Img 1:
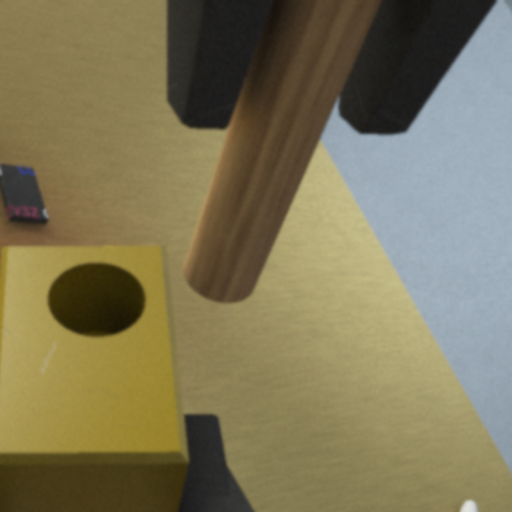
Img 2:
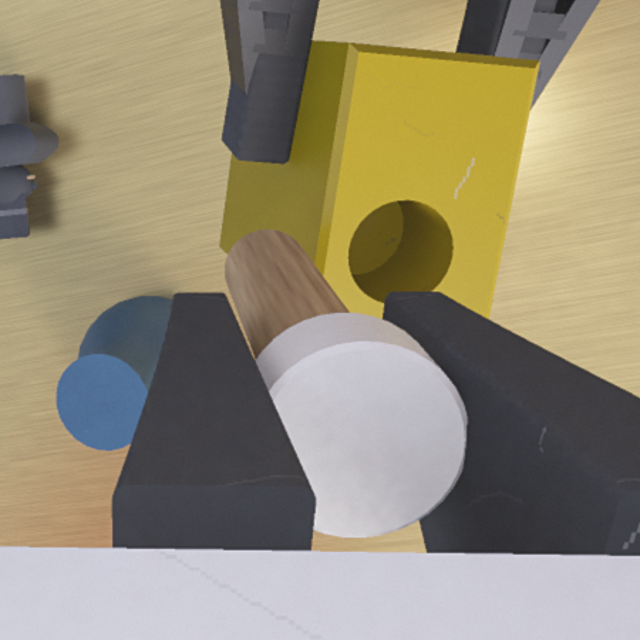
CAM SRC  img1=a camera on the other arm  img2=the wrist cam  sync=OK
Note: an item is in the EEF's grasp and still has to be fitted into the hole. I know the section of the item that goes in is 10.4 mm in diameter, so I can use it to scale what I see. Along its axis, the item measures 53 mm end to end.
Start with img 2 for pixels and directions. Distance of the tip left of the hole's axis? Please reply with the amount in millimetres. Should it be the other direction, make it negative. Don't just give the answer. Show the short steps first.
Tip at [265, 269], hole at [400, 253]
Gap along the axis ≈ 0.8 mm
Pushed straight in, it lands at [264, 268]
Its miss has a component of 135.6 px left
Scale that way ≈ 7.7 px/mm
Offset = 135.6 / 7.7 = 17.6 mm
Answer: 17.6
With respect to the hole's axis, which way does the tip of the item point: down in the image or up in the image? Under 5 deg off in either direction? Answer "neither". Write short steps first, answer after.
Tip at [265, 269]
50 mm back along its center line: [351, 427]
If it were straight, that would be at [434, 417]
The difference has a component of 9.8 px down in the image
At about 11.8 px/mm, that's 9.8 / 11.8 = 0.8 mm
Its tail end leans asin(0.8 / 50) = 1° that way, so its tip points up in the image
Answer: neither
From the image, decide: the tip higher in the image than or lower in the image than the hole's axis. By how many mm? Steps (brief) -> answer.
Tip at [265, 269], hole at [400, 253]
Gap along the axis ≈ 0.8 mm
Pushed straight in, it lands at [264, 268]
Its miss has a component of 13.5 px down in the image
Scale that way ≈ 7.65 px/mm
Offset = 13.5 / 7.65 = 1.8 mm
Answer: 1.8 mm lower
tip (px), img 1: [219, 275]
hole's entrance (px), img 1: [96, 298]
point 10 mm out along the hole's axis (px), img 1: [97, 247]
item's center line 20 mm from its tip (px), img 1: [263, 161]
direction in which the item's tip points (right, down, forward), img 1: [-0.13, 0.62, 0.77]
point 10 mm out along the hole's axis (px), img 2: [434, 271]
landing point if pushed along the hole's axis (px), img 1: [218, 279]
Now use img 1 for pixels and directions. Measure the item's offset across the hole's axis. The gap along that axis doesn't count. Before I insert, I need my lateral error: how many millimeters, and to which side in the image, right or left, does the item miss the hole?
16.7 mm, right
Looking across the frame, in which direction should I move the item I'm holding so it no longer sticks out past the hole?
To the left.
